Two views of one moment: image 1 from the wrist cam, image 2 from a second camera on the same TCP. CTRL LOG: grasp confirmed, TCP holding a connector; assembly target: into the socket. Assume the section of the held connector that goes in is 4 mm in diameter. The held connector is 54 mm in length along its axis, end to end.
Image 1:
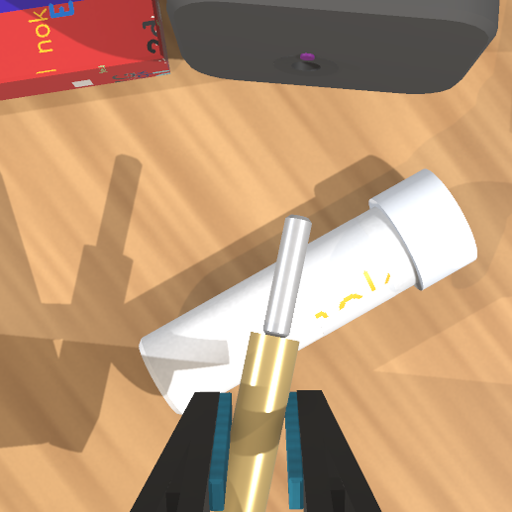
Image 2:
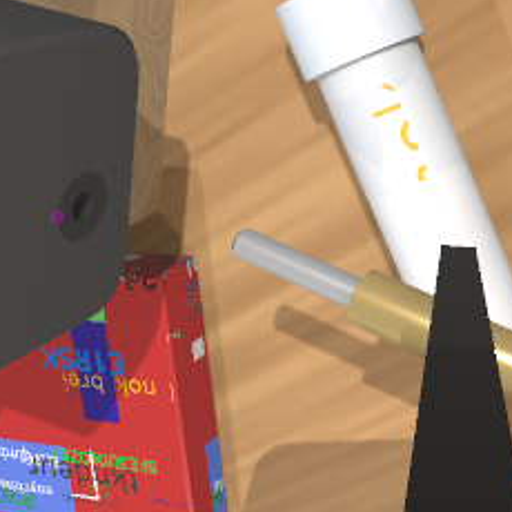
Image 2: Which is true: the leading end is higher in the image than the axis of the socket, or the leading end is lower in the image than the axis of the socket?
Higher

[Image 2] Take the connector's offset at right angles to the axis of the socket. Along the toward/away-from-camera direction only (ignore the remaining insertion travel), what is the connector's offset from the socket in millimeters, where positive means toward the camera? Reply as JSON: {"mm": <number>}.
{"mm": -1.7}

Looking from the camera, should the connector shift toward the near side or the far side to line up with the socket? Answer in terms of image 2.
Near side

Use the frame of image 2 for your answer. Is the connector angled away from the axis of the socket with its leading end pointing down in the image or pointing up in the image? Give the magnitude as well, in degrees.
7 degrees up

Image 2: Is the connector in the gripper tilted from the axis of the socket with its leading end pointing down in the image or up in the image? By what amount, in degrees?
7 degrees up

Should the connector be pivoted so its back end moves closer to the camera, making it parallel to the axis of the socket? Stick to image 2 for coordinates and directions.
Yes

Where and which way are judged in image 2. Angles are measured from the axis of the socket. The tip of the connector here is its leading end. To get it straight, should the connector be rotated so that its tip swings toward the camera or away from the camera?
Away from the camera
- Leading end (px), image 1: (299,216)
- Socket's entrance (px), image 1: (306,66)
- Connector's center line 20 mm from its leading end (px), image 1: (272,349)
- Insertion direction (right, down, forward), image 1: [0.08, -1.00, 0.05]
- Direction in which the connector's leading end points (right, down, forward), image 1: [0.20, -0.98, 0.06]
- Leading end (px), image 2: (238,240)
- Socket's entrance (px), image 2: (82,206)
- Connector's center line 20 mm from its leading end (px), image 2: (375,302)
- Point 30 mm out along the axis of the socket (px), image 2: (284,269)
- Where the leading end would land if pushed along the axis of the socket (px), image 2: (94,196)
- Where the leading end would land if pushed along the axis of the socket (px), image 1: (310,71)

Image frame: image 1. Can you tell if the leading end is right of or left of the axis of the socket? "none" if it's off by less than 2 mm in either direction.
none

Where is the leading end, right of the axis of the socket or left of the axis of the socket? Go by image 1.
Right
